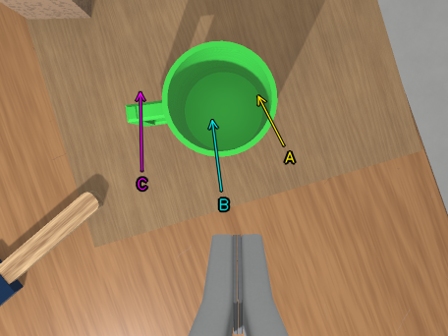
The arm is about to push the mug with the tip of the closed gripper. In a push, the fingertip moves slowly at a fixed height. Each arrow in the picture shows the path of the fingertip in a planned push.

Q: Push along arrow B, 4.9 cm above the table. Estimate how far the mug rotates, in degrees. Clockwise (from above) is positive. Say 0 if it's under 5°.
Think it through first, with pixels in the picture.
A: The push goes from [221, 191] to [212, 120].
In the picture, it goes mostly up.
The center of mass is at [214, 108].
The push's line passes through the center of mass.
Pushing up, through the center of mass, slides it with almost no turn.
Answer: 0
